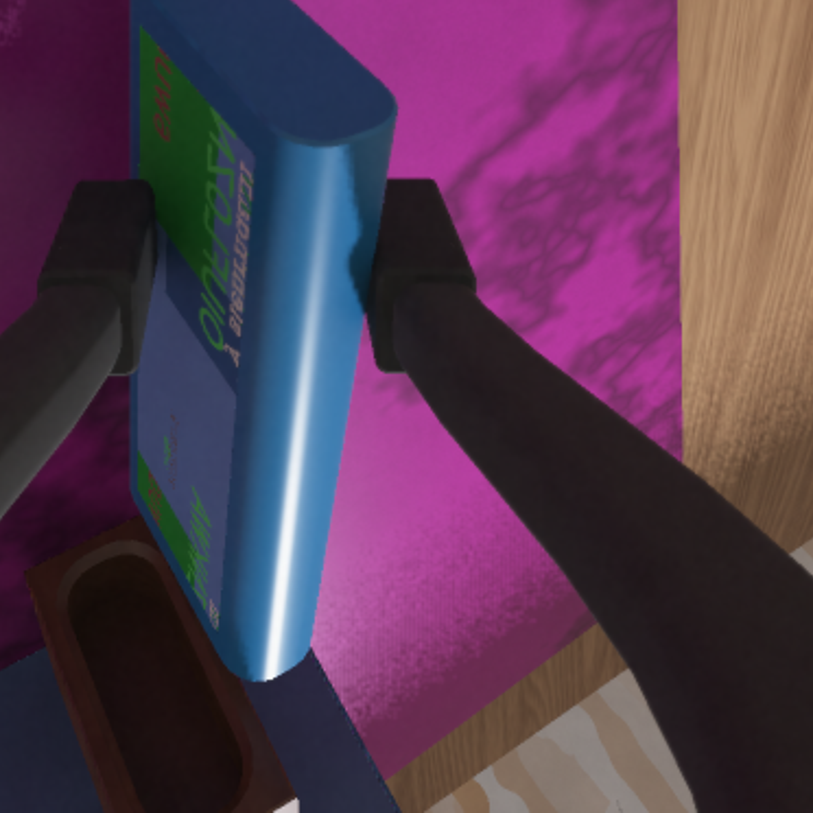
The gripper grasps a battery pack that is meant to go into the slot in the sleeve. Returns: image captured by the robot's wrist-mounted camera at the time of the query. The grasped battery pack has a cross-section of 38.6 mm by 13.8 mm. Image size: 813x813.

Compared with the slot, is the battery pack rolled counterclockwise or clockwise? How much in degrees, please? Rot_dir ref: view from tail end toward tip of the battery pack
counterclockwise, 3 deg
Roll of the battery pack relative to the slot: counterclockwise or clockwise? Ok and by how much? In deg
counterclockwise, 3 deg
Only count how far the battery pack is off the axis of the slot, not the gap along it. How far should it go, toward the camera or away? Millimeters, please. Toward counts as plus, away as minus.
+9 mm
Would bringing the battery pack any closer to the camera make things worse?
No
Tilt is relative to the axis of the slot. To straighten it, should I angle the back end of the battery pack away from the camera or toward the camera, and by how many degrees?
Toward the camera, 2 degrees
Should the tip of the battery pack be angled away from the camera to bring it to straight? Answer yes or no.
yes
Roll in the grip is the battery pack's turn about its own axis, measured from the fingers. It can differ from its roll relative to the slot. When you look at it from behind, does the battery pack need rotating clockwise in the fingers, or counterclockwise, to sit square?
clockwise
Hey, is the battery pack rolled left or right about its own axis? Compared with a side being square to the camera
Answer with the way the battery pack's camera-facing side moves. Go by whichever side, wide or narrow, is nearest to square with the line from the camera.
right
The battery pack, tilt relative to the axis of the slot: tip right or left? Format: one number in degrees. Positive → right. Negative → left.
-6
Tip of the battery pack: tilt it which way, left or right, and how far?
6° to the right
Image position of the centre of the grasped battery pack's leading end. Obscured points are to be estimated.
(216, 555)
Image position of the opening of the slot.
(149, 674)
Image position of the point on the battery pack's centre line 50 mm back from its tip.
(232, 323)
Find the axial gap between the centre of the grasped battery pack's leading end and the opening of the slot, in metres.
0.011 m
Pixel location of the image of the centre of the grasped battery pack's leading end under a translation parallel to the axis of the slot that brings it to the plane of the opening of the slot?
(220, 593)
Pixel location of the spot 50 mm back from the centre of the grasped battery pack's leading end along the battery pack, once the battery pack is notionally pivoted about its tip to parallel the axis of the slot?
(192, 340)
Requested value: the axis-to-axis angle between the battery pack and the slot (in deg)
6 deg
